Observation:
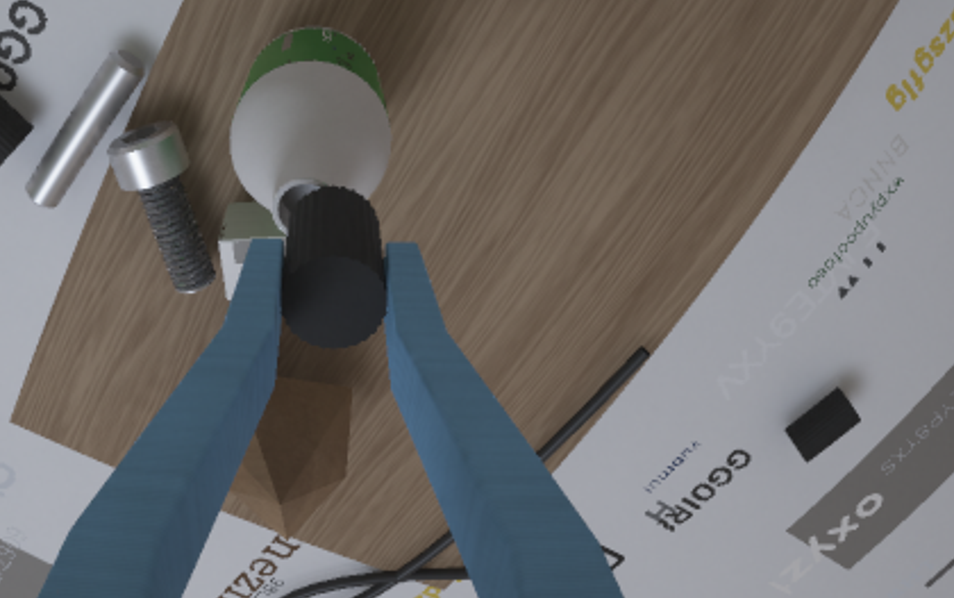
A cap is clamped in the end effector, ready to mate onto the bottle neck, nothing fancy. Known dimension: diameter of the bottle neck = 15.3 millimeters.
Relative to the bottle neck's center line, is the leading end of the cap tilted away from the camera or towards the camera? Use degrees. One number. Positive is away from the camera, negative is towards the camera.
0
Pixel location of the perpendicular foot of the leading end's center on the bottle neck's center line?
[304, 224]
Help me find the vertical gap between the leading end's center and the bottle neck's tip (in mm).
7.8 mm
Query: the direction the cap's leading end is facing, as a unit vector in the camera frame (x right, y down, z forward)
[0.03, -0.48, 0.88]
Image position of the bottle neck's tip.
[305, 210]
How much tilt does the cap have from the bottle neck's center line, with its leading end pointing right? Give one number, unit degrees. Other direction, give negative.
0
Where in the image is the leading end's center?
[333, 227]
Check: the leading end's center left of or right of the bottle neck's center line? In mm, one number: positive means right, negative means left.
6.1
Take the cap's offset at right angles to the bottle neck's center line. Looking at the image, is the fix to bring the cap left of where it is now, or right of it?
The fix is to bring it left.
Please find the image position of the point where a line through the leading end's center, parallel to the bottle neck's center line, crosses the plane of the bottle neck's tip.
[333, 212]
